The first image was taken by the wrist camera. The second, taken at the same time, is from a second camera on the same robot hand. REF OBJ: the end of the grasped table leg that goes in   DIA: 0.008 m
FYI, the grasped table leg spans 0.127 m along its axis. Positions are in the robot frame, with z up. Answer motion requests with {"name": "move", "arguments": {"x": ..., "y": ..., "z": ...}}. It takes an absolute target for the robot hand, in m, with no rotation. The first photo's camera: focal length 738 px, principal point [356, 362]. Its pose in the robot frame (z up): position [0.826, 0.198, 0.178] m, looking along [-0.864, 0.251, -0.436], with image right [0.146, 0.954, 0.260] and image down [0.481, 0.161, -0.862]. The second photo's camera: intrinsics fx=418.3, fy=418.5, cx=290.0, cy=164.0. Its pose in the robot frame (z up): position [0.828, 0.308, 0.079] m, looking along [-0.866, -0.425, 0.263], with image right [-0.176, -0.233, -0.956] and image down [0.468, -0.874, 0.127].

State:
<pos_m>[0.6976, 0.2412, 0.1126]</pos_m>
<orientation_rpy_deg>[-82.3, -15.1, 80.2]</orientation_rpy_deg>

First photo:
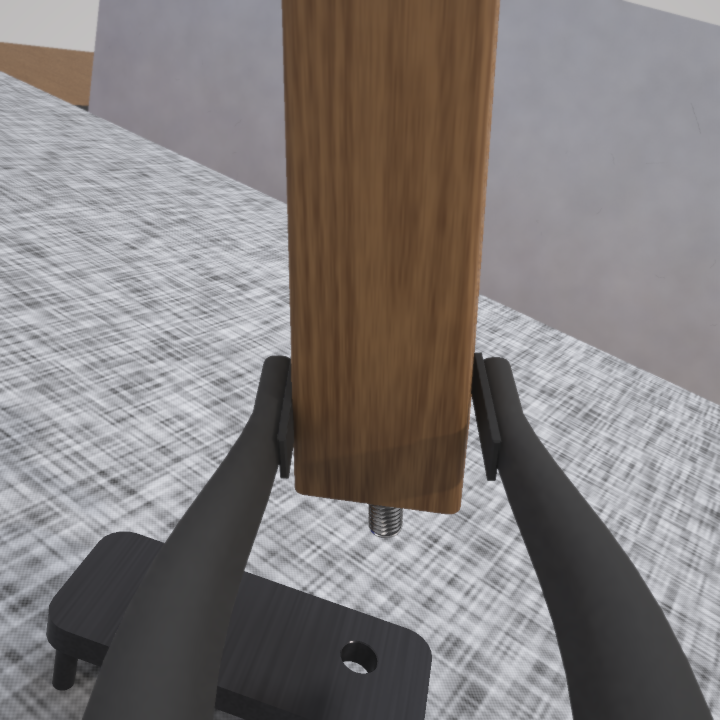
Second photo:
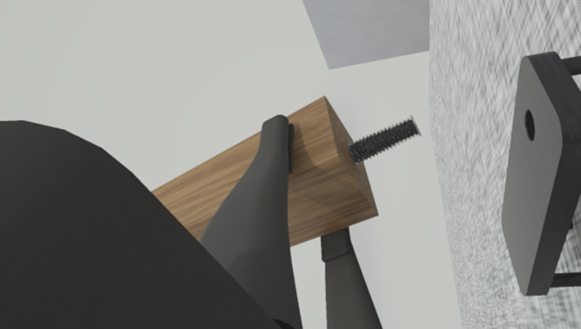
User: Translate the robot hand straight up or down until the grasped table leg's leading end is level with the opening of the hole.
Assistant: {"name": "move", "arguments": {"x": 0.6976, "y": 0.2412, "z": 0.0833}}

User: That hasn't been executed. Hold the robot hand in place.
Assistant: {"name": "move", "arguments": {"x": 0.6976, "y": 0.2412, "z": 0.1126}}
